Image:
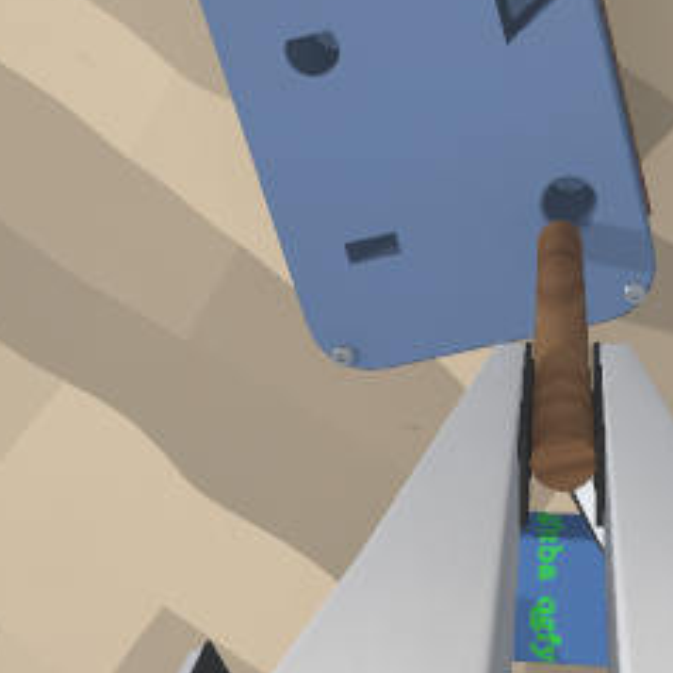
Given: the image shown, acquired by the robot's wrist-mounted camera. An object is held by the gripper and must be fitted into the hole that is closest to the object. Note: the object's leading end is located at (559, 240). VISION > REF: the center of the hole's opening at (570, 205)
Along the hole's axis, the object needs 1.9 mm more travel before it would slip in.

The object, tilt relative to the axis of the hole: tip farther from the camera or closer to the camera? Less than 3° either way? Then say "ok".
ok
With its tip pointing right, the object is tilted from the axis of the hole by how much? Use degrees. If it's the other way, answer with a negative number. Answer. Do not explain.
-1
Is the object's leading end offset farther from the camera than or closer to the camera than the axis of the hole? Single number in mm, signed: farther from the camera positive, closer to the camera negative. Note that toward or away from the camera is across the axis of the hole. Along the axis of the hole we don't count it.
6.6
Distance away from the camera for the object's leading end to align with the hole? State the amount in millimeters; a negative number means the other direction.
-6.6
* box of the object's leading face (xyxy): [537, 220, 581, 261]
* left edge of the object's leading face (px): (537, 240)
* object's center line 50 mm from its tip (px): (562, 377)
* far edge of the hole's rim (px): (570, 230)
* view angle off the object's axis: 23°
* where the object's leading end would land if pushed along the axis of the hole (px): (559, 236)
